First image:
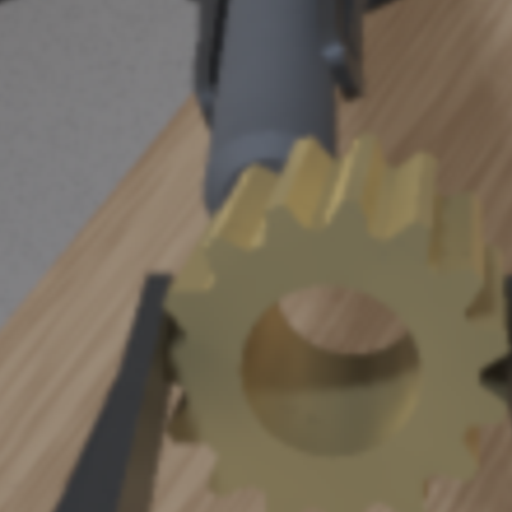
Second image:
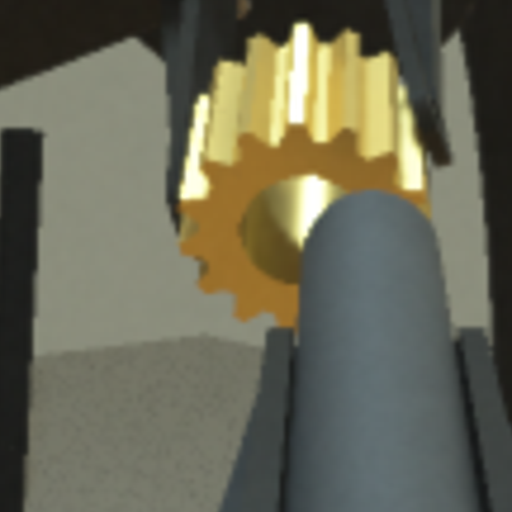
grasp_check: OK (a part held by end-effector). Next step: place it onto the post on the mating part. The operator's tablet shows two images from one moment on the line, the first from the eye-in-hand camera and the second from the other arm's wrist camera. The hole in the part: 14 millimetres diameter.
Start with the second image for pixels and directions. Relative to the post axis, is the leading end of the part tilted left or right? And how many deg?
left, 0.2°
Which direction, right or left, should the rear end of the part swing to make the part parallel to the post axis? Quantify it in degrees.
left, 0.2°
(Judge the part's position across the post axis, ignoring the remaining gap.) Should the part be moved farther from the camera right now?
No
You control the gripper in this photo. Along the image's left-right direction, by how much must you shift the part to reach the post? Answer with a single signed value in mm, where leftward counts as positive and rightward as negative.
-7 mm
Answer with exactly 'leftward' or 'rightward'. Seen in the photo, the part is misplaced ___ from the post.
leftward
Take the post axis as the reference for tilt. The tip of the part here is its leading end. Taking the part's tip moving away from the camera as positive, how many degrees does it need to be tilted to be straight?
-13.2°
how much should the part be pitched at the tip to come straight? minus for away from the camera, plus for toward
+13.2°
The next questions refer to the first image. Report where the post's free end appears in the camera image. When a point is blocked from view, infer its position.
[270, 202]
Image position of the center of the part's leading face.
[351, 281]
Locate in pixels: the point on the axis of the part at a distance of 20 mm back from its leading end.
[333, 358]
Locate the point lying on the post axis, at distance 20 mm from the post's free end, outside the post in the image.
[264, 306]
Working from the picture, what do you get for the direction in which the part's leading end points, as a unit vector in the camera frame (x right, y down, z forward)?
[0.06, -0.22, 0.97]
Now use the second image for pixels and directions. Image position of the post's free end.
[370, 248]
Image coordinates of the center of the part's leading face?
[304, 233]
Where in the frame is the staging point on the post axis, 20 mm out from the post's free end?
[368, 185]
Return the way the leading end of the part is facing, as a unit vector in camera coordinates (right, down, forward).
[-0.01, 0.50, -0.86]
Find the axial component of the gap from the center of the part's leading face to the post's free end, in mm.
14 mm
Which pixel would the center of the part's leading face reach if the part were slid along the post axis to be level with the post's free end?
[301, 281]
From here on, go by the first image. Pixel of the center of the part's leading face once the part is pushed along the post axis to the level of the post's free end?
[348, 208]
